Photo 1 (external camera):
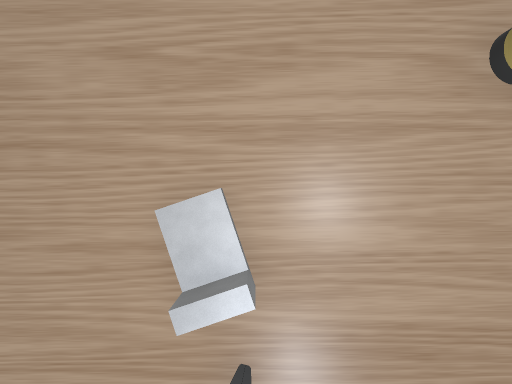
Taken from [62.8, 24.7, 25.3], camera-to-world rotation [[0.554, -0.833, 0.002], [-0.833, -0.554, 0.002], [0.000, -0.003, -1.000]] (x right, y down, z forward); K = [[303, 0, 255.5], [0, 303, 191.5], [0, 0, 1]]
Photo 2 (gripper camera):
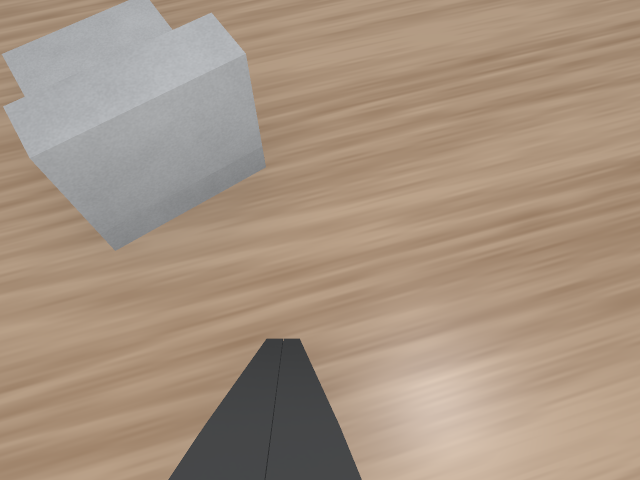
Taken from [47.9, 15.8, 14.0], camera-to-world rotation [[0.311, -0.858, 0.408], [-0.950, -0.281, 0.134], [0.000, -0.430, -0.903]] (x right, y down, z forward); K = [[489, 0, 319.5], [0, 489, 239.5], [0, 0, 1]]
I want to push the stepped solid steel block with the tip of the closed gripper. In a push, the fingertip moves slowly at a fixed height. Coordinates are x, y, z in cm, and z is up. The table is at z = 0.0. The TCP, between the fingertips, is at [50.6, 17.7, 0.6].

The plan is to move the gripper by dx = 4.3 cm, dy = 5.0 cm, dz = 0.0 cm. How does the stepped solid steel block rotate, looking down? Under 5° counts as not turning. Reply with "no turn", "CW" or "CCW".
no turn

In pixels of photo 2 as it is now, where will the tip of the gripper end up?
[185, 172]

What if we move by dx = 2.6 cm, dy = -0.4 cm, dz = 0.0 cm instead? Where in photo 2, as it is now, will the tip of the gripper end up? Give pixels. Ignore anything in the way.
[325, 265]
